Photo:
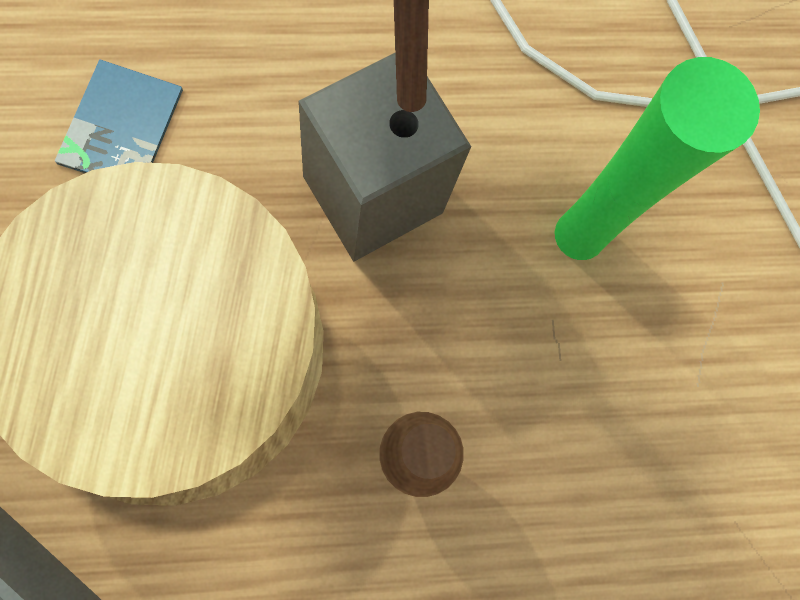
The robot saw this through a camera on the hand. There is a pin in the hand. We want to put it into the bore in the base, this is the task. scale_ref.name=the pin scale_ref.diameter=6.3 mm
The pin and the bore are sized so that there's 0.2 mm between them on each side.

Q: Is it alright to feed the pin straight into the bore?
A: No. Swing the pin's upper end 7° right and 5° to the near side, pivoting on its leading end. Shift the pin 0.5 mm left and 0.9 mm to the near side. Then slide it straight in.
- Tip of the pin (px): [411, 99]
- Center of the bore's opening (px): [403, 123]
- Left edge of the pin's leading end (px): [397, 97]
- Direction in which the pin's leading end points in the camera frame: [0.01, 0.32, 0.95]
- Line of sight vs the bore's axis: 24°
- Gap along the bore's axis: 10.9 mm
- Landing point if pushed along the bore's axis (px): [406, 120]
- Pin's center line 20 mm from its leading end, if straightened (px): [422, 54]
